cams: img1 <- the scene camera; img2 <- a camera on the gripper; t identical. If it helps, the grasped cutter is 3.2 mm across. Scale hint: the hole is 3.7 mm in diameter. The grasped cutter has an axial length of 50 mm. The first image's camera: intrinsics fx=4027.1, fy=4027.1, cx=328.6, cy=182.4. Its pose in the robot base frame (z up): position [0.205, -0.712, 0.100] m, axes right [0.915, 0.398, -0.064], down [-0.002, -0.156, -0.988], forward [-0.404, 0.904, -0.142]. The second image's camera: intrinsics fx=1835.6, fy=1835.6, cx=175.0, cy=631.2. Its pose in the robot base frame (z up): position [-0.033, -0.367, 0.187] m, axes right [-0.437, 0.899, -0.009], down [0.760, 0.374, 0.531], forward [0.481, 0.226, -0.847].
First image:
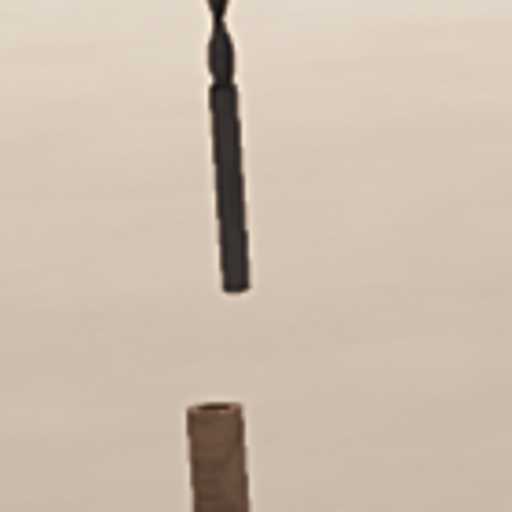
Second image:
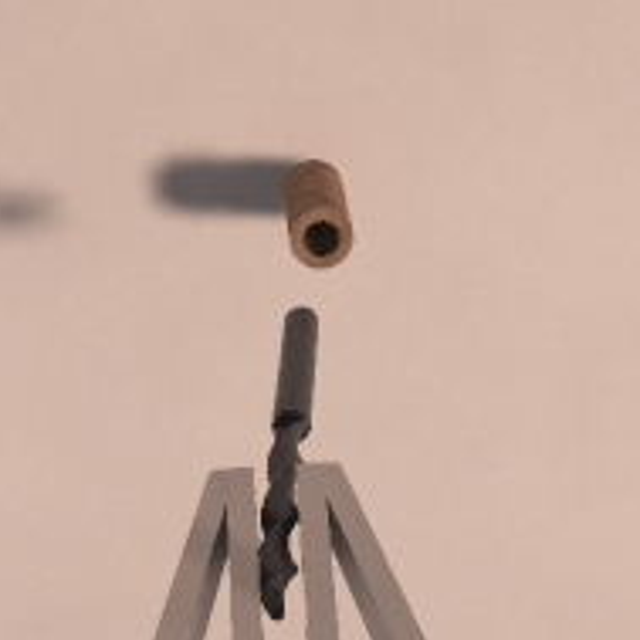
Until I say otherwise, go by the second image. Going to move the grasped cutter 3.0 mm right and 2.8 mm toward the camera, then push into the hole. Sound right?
Not yet. Tilt the grasped cutter's rear end 5 degrees right, pivoting on its leading end. Then make that move, and slide it straight in.

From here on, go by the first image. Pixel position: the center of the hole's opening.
[214, 407]

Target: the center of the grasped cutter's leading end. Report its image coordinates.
[236, 291]

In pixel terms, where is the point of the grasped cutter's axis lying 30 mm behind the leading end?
[218, 15]

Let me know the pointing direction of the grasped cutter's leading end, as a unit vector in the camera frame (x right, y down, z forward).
[0.06, 0.97, 0.23]

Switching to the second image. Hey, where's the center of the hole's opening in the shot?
[321, 238]

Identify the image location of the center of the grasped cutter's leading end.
[301, 321]

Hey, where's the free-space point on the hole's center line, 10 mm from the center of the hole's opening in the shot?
[327, 276]

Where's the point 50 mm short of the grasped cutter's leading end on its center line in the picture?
[273, 599]

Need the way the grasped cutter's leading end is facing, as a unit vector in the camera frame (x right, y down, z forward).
[0.10, -0.53, 0.84]

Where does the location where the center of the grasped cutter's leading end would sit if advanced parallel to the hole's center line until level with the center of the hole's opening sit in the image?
[295, 270]

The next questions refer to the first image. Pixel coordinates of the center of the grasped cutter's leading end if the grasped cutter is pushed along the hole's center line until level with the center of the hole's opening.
[244, 409]

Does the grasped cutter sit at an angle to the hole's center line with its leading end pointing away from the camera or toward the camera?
away

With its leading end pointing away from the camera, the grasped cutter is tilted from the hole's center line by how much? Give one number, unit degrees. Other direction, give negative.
5
